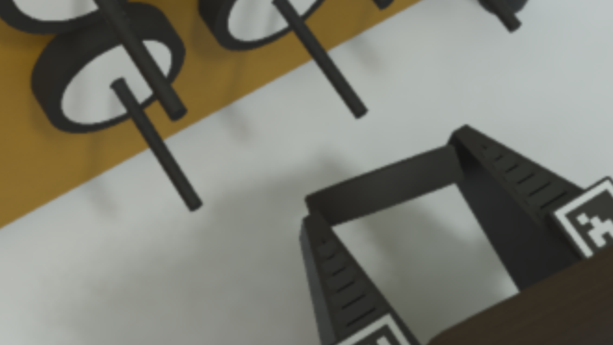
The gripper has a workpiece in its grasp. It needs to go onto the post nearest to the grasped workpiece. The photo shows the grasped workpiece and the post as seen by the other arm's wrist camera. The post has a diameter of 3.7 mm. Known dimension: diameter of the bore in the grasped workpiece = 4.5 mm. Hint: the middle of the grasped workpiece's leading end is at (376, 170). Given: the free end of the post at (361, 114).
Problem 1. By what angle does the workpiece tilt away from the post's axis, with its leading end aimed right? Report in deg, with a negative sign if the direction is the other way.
+16

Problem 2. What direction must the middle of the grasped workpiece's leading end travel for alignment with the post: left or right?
right

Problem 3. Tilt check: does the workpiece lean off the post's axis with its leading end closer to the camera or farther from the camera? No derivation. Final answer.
closer
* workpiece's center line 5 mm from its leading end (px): (383, 189)
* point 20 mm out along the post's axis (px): (408, 178)
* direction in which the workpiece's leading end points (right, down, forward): [-0.34, -0.94, -0.03]
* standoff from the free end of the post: 13.0 mm
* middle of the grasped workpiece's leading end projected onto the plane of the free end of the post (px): (347, 129)
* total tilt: 22°
